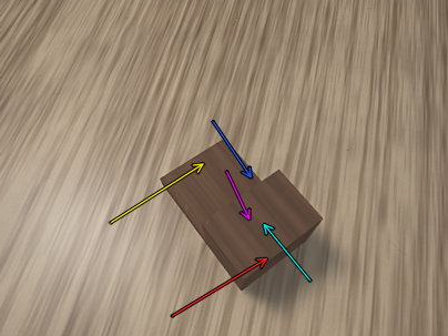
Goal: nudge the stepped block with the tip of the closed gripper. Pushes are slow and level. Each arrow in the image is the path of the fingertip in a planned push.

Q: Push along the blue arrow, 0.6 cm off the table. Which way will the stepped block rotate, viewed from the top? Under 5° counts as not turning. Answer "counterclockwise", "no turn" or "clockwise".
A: clockwise
